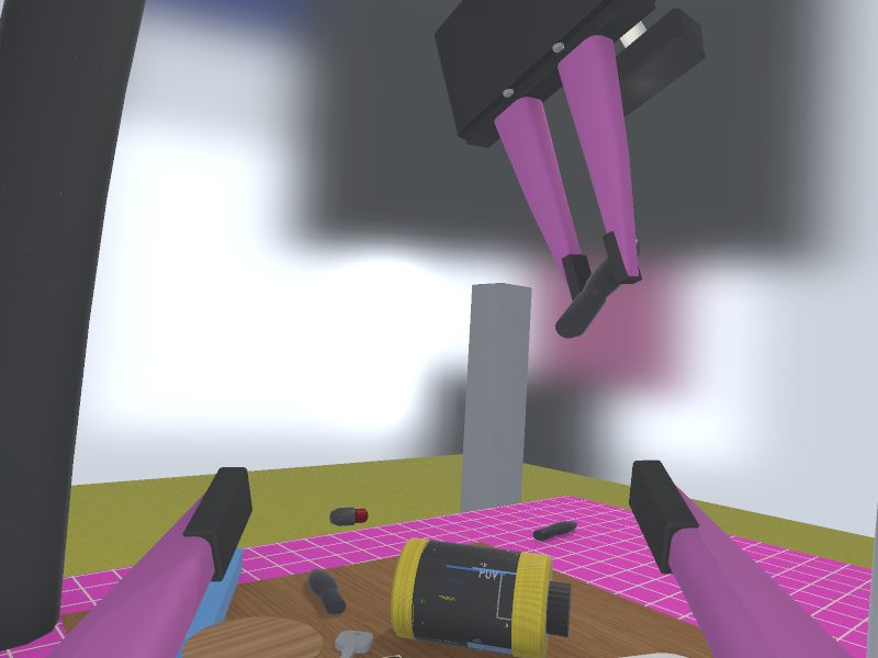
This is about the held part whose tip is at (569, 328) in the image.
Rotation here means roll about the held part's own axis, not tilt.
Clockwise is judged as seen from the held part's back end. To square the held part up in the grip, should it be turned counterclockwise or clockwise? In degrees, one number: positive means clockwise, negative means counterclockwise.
+6.5
